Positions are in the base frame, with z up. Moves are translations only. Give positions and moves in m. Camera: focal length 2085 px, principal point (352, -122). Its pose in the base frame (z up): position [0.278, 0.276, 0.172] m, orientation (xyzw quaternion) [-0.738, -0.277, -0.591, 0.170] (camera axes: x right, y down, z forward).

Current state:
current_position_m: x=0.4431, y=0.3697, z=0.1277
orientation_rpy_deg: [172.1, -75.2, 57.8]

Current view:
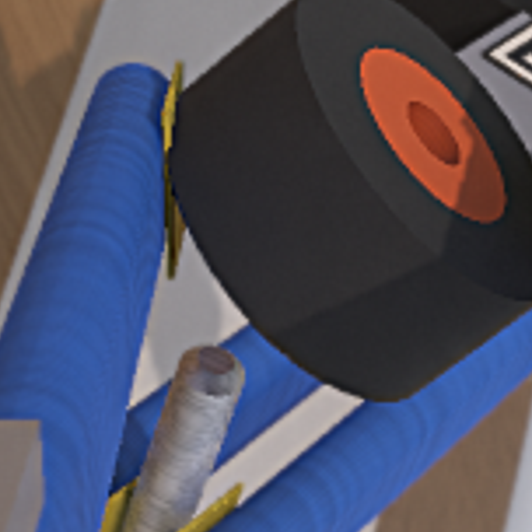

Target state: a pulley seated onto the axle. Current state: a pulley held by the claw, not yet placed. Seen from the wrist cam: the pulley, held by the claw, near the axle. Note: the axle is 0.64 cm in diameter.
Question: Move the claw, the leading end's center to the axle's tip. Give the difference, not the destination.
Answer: x=0.0111, y=-0.0076, z=-0.0081
